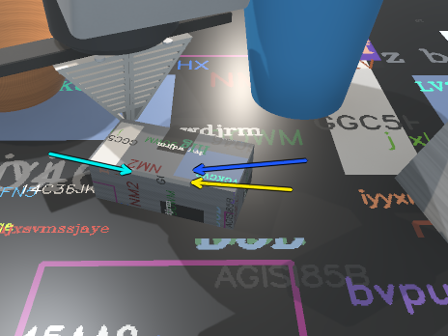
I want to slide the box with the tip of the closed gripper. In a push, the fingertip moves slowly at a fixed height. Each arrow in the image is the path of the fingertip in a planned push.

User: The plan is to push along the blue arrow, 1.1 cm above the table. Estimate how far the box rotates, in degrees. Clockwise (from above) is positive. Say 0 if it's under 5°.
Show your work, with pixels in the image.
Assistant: The push goes from (305, 160) to (195, 170).
In the image, it goes mostly left.
The center of mass is at (174, 171).
The push's line passes through the center of mass.
Pushing left, through the center of mass, slides it with almost no turn.
Answer: 0
